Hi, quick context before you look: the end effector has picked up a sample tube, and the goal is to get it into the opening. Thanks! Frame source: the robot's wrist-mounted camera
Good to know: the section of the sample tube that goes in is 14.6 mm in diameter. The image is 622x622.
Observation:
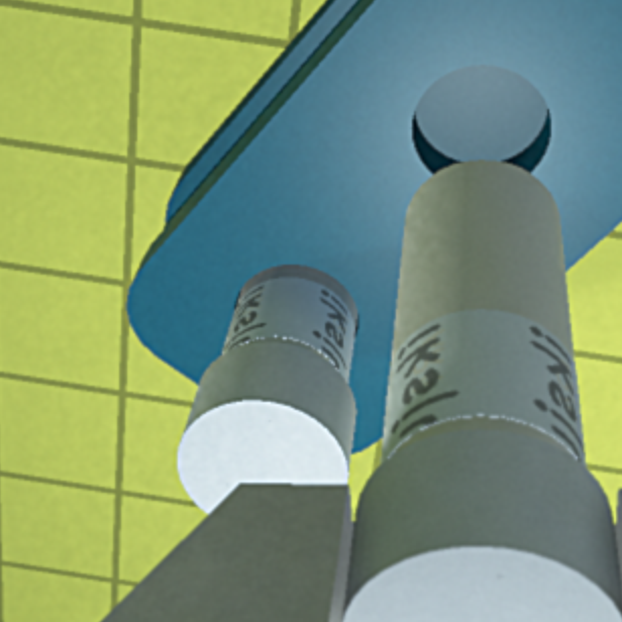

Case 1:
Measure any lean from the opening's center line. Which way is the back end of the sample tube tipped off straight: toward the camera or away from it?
The back end is tipped away from the camera.

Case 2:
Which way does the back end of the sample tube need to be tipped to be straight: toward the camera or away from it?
The back end needs to be tipped toward the camera.

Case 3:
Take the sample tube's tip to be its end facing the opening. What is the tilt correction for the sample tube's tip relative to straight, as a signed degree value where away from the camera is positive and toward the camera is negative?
+2°
